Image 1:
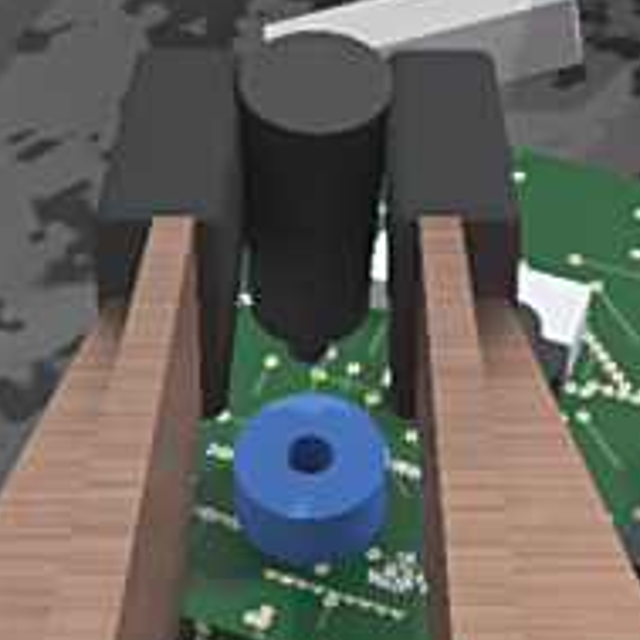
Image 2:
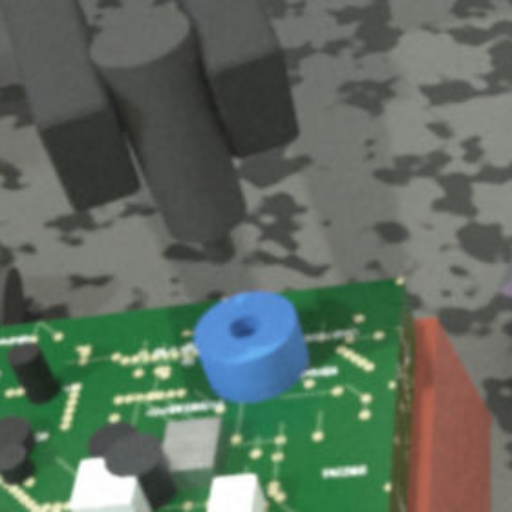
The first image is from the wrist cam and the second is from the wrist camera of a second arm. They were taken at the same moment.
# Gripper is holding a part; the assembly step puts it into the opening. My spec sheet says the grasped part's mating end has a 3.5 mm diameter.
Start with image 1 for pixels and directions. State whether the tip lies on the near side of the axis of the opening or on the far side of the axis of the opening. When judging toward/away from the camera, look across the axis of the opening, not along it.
Far side
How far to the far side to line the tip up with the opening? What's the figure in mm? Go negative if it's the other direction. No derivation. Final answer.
-1
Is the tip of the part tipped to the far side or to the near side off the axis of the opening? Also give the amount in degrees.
0 degrees
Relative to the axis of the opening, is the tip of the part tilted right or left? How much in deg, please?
Left, 1 degree
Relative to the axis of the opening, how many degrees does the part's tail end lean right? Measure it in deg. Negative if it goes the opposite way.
1
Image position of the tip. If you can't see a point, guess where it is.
(307, 347)
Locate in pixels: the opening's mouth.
(309, 454)
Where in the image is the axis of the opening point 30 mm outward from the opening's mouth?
(310, 195)
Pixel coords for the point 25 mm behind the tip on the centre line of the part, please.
(315, 112)
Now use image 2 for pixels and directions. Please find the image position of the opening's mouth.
(244, 326)
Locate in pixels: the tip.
(221, 255)
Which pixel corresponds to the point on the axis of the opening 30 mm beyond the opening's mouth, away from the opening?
(170, 113)
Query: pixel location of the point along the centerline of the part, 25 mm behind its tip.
(149, 63)
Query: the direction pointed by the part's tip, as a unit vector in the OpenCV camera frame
[0.24, 0.66, 0.71]
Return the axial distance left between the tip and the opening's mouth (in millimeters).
12 mm
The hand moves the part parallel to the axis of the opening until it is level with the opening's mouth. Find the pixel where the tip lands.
(248, 333)
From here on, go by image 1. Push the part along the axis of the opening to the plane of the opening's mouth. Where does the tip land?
(307, 441)
